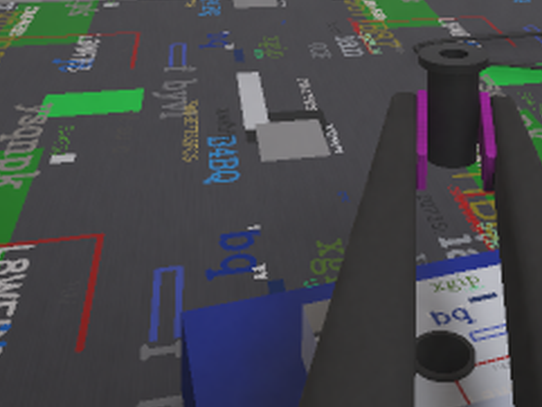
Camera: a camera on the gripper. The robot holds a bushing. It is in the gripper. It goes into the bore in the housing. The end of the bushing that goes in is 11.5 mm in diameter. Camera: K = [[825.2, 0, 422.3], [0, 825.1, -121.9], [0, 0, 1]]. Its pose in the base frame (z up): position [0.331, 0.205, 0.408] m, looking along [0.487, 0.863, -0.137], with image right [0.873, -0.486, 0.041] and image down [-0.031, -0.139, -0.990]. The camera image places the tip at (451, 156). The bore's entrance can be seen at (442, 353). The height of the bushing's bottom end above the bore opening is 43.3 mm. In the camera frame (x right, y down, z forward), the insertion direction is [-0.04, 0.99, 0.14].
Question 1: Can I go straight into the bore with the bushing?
Not yet. Shift the bushing 5.5 mm nearer to the camera. Then push it straight in.
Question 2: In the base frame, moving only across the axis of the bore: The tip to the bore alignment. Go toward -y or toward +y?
-y
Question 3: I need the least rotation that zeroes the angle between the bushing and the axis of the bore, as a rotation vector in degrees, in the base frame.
[2, 0, 0]
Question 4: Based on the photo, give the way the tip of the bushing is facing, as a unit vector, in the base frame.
[0.00, -0.04, -1.00]
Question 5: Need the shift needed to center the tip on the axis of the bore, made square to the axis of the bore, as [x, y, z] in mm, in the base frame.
[-2.9, -4.7, 0.0]
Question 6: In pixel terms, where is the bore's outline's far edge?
(443, 334)
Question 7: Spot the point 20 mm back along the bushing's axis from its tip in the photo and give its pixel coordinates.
(453, 68)
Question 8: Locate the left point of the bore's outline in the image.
(414, 350)
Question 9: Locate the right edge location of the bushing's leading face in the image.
(477, 157)
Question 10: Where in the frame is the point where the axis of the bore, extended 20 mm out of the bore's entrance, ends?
(446, 269)
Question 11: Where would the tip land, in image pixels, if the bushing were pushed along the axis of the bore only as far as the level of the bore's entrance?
(442, 336)
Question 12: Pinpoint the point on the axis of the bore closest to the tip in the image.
(451, 168)
